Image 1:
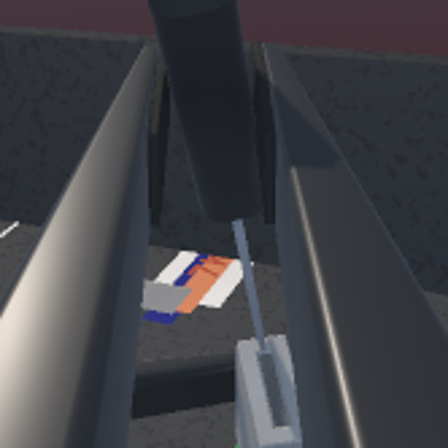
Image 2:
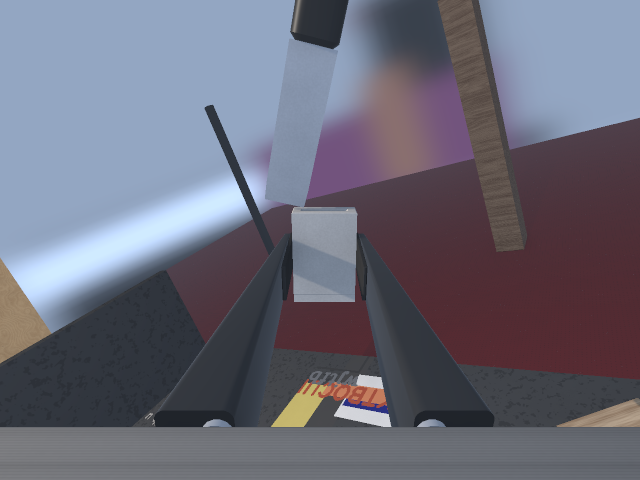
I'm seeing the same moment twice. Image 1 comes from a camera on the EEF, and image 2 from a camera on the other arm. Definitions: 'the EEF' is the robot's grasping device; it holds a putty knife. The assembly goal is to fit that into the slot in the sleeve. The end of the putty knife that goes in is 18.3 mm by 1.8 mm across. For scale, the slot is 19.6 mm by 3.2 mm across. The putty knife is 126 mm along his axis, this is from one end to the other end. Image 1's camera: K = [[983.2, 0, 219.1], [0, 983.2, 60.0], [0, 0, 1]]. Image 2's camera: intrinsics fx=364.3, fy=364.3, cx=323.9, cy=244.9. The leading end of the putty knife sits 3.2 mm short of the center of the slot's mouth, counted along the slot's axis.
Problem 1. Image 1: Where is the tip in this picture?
(256, 317)

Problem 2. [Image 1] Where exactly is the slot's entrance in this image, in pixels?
(273, 387)

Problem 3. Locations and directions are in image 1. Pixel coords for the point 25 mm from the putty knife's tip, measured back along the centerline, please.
(247, 271)

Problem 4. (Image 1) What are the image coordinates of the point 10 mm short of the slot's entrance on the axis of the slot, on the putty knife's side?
(274, 361)

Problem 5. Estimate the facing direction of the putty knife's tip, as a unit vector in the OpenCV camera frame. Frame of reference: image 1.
[0.11, 0.61, 0.78]

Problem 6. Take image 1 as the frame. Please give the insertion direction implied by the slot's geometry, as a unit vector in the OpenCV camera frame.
[0.01, 0.79, 0.62]

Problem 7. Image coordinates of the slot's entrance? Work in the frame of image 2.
(324, 209)

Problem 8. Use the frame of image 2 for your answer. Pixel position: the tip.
(284, 203)

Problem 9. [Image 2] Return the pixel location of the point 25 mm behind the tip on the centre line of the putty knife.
(294, 147)

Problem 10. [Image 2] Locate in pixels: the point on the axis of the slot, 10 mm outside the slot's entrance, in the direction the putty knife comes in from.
(324, 187)

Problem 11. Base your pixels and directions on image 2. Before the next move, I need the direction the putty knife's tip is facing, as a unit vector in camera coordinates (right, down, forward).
[-0.22, 0.88, 0.43]

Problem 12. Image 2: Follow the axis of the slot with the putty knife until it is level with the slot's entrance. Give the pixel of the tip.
(284, 210)

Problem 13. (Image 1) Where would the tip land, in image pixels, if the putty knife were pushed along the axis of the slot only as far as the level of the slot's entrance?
(255, 325)

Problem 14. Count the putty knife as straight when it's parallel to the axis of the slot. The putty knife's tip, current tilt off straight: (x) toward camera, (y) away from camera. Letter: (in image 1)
y

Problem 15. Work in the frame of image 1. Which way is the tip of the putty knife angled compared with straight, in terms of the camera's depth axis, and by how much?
Away from the camera, 14°

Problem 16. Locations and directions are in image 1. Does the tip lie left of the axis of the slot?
Yes

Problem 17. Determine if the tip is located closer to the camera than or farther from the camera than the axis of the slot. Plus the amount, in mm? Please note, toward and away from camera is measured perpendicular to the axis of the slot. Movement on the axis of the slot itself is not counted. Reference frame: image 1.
17.1 mm farther

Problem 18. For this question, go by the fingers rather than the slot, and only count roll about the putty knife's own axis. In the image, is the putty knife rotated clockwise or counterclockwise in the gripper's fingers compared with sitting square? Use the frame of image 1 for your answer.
counterclockwise

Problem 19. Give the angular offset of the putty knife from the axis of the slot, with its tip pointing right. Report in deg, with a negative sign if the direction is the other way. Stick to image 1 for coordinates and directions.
5

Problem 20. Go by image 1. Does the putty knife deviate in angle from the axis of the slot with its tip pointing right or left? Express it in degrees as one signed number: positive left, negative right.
-5

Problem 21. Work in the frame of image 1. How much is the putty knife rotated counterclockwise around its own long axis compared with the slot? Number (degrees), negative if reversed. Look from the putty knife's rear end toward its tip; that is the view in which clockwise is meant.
0
